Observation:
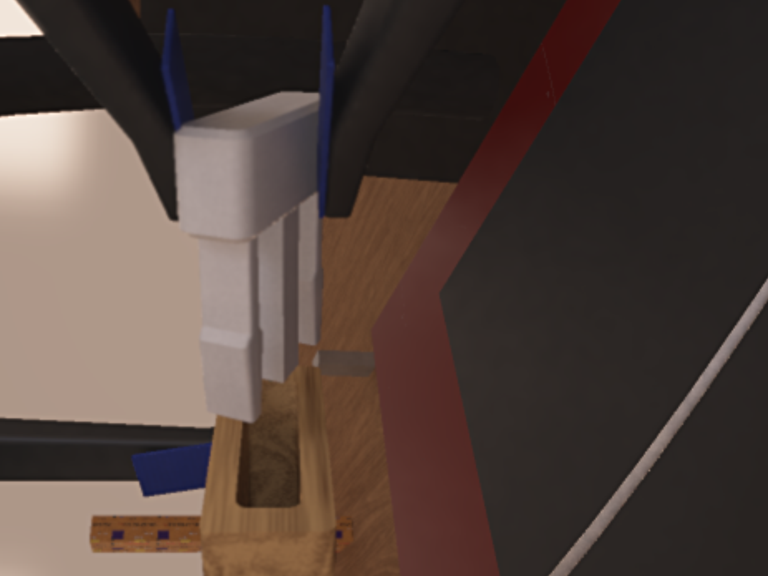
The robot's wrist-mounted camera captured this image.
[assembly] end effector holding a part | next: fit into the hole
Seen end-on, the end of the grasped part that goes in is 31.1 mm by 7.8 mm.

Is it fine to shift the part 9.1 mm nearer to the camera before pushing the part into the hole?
Not yet. Twist the part 23° anticlockwise, as seen from its tail end. Then make that move, and push it straight in.

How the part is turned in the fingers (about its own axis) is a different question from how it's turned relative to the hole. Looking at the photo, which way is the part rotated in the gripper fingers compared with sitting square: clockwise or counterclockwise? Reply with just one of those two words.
clockwise

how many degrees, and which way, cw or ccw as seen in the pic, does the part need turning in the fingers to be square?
23° ccw

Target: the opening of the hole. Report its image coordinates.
(270, 434)

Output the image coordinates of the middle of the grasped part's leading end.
(268, 371)

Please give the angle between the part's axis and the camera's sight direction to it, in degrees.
60°

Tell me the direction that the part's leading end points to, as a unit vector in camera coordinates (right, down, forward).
[0.01, 0.94, 0.34]

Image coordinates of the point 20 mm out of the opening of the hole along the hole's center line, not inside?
(267, 314)

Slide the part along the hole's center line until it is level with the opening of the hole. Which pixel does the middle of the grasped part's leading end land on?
(269, 401)

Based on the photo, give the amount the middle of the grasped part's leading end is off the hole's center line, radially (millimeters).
9.1 mm
